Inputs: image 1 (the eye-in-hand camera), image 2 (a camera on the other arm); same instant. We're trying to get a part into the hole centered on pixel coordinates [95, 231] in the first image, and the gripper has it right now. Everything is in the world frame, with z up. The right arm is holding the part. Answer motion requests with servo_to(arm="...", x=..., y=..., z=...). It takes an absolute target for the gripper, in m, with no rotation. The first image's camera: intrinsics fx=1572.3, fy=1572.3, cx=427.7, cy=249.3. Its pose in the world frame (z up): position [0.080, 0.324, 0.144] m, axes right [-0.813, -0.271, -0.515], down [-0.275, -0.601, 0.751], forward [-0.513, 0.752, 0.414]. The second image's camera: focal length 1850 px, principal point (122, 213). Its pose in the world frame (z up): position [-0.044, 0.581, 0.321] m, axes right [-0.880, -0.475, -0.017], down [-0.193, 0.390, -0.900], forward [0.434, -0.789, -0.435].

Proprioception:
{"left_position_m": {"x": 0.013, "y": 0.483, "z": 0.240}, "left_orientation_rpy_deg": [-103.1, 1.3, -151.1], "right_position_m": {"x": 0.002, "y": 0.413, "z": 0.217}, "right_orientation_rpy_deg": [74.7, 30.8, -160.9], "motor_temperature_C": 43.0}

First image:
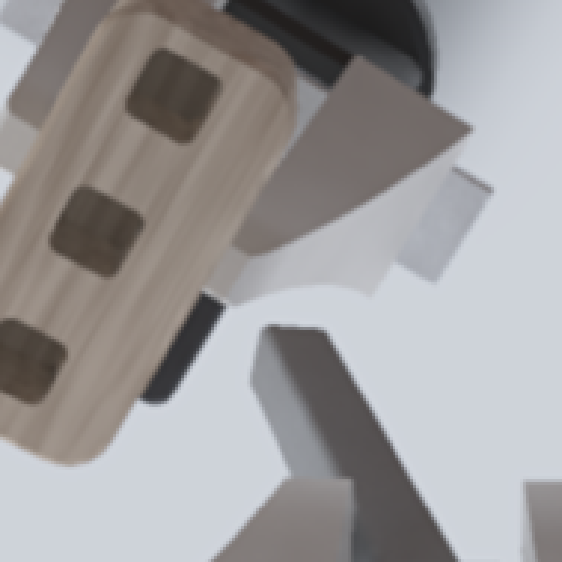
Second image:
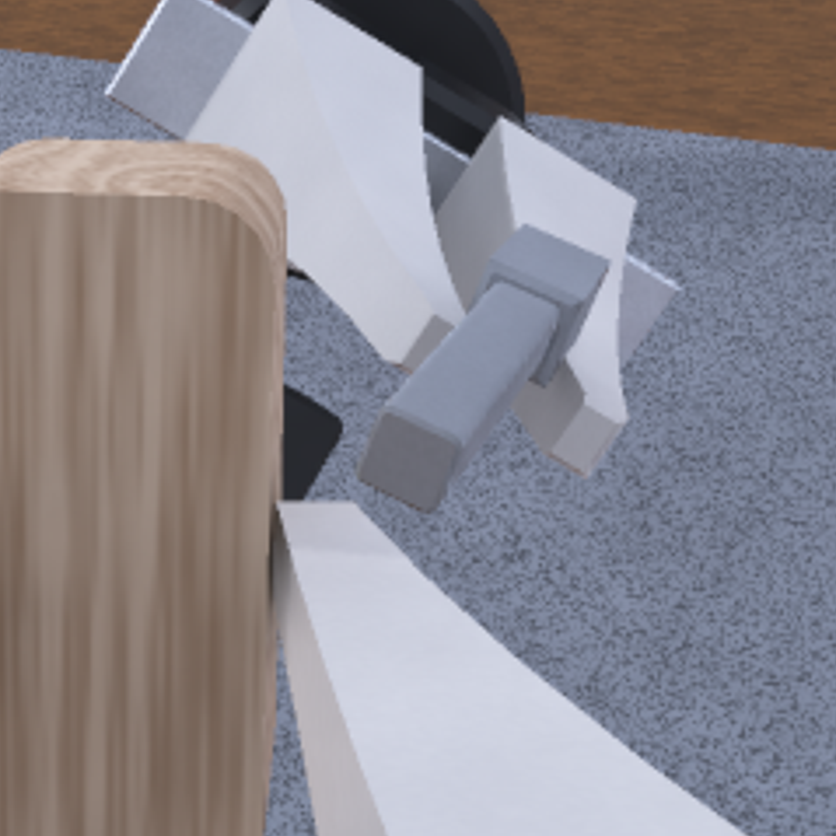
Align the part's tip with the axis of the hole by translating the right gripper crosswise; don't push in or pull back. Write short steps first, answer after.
Now at {"x": 0.002, "y": 0.413, "z": 0.217}
Move by {"x": 0.023, "y": 0.008, "z": 0.001}
x: 0.002 + 0.023 = 0.025
y: 0.413 + 0.008 = 0.421
z: 0.217 + 0.001 = 0.218
Final answer: servo_to(arm="right", x=0.025, y=0.421, z=0.218)
